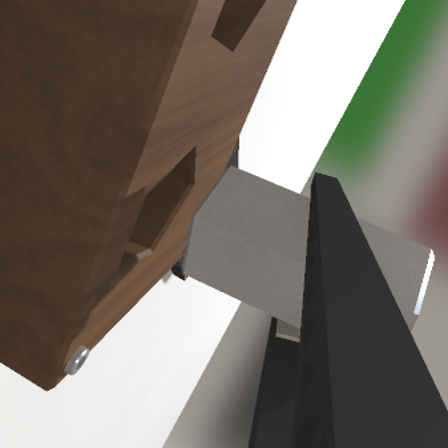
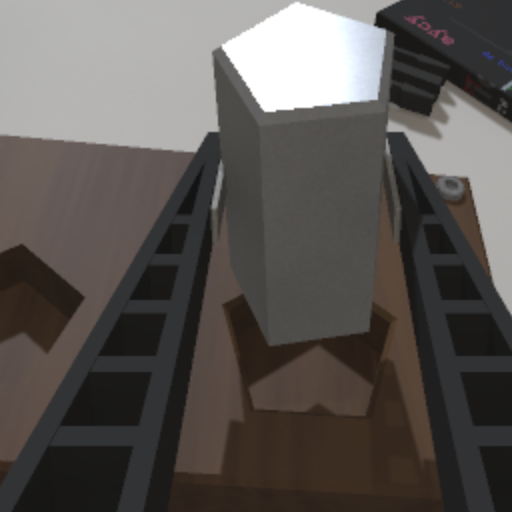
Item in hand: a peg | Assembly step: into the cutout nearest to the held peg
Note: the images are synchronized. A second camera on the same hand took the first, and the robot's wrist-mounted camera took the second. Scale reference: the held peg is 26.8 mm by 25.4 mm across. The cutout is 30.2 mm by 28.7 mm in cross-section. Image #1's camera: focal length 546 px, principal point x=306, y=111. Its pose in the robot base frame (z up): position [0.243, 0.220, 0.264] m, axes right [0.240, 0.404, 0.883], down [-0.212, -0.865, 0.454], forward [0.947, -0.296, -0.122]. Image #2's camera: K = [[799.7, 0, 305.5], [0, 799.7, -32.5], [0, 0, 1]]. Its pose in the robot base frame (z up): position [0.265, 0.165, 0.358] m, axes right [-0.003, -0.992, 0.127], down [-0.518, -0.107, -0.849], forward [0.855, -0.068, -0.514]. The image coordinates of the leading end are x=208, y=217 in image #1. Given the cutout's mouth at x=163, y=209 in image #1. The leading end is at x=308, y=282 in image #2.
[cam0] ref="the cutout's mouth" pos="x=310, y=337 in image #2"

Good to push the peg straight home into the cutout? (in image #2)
Not yet. Tilt the peg's rear end 7° right and 4° farther from the camera, pivoting on its leading end. Twist it 9° clockwise, as seen from its rear end. Shift the peg 2.3 mm right and 3.4 mm closer to the camera. Then slide it straight in.
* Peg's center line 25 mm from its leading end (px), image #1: x=303, y=259
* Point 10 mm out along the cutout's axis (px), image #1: x=199, y=229
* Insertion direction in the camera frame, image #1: [-0.88, -0.45, 0.12]
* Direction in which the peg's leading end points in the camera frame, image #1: [-0.92, -0.35, 0.20]
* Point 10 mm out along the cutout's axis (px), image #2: x=318, y=302
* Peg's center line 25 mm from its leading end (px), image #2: x=309, y=185
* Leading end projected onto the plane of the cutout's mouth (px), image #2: x=301, y=318
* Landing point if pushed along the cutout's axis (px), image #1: x=172, y=197
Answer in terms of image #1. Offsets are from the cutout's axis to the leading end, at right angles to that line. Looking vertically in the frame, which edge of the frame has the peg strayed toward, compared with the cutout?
The top edge
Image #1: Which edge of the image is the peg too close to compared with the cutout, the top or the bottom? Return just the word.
top
